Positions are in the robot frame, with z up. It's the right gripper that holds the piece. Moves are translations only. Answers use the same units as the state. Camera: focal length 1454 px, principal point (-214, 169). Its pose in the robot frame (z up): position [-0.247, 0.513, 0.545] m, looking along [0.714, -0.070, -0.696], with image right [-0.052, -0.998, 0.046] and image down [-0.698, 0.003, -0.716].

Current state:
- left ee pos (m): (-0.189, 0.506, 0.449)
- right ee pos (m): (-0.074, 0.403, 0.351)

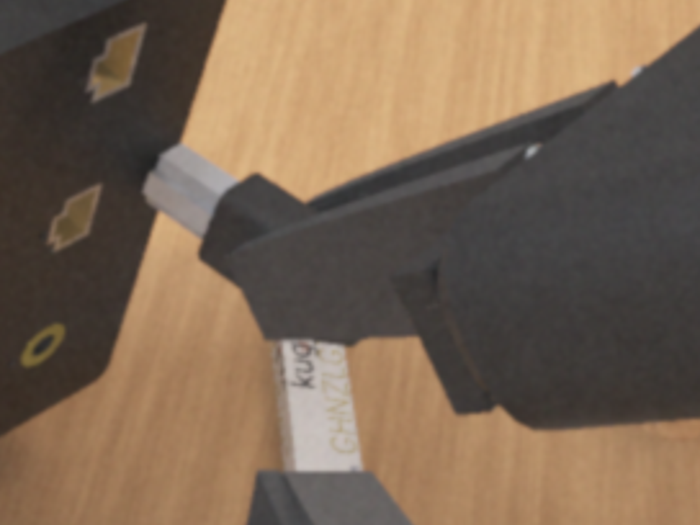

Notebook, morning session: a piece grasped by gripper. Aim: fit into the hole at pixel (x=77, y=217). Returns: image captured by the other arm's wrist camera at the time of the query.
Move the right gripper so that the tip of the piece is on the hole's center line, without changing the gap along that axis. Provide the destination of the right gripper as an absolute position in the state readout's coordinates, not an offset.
(-0.085, 0.421, 0.349)
